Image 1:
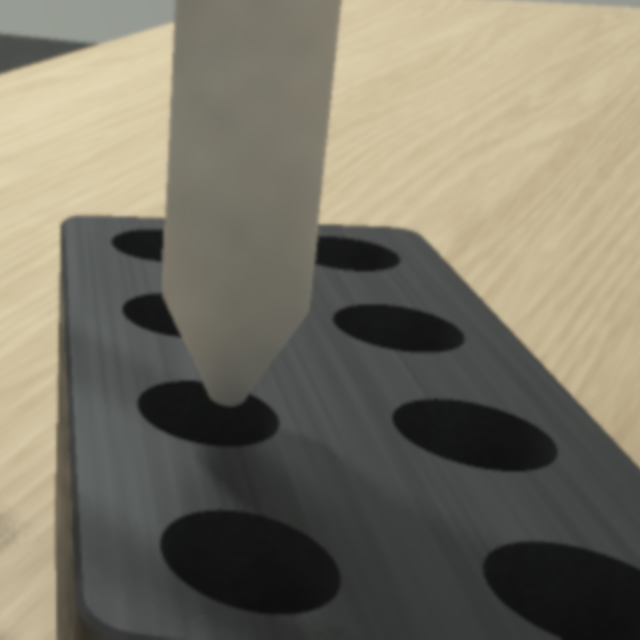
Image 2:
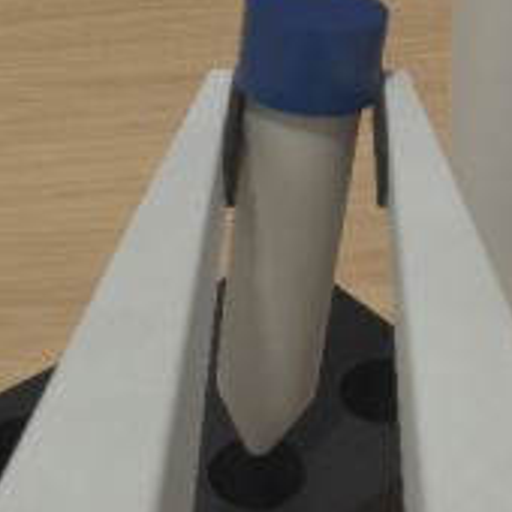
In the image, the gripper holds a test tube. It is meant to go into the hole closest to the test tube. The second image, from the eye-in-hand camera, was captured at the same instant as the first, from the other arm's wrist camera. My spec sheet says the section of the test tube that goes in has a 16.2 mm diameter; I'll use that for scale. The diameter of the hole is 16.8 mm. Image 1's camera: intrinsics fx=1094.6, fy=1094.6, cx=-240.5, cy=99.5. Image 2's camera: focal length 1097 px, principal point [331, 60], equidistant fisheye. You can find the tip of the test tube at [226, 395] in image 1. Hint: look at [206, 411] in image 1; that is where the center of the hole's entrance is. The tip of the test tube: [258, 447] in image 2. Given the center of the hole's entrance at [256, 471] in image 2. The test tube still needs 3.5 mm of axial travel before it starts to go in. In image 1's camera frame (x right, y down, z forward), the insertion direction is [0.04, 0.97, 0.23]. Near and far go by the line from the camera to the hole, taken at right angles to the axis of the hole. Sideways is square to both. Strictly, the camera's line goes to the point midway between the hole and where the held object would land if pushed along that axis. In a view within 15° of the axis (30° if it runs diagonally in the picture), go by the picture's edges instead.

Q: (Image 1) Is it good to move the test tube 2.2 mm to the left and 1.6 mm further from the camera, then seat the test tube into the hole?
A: No. Tilt the test tube's top 9° further from the camera, pivoting on its tip. Then make that move, and guide it straight in.
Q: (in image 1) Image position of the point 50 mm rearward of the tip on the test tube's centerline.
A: [255, 11]
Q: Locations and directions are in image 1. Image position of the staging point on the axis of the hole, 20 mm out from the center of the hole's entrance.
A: [214, 263]
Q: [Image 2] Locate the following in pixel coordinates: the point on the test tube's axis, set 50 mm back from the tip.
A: [290, 199]
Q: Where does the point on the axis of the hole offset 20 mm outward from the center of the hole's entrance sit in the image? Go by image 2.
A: [251, 392]
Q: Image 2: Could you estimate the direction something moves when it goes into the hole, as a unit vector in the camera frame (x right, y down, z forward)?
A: [0.00, 0.87, 0.49]
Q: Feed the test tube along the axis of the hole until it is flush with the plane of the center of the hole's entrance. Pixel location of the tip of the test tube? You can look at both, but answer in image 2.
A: [258, 460]
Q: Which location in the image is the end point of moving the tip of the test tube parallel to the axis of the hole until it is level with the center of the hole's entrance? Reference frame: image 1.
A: [224, 420]
